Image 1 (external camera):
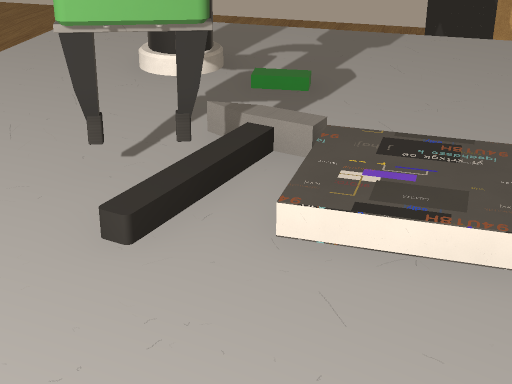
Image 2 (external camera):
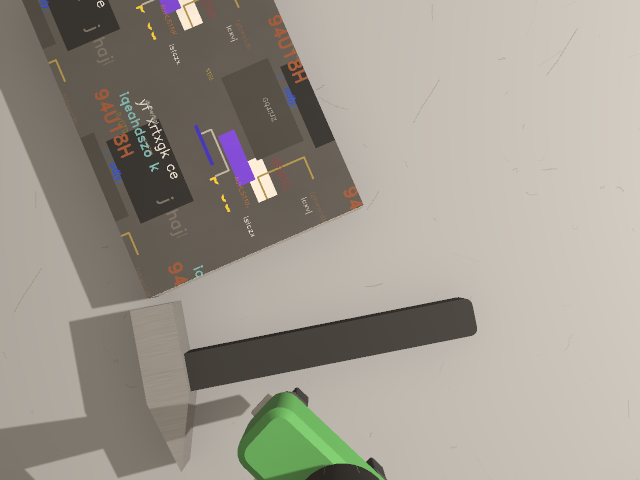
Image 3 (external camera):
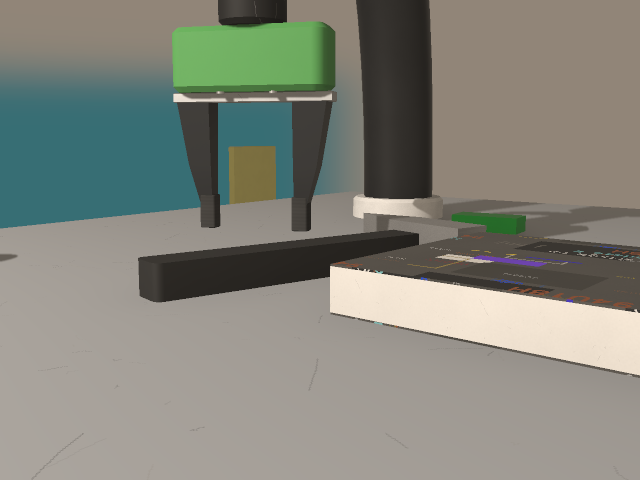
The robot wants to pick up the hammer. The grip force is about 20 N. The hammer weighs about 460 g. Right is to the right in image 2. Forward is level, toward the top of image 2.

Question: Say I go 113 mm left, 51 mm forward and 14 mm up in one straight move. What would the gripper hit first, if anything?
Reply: Nothing
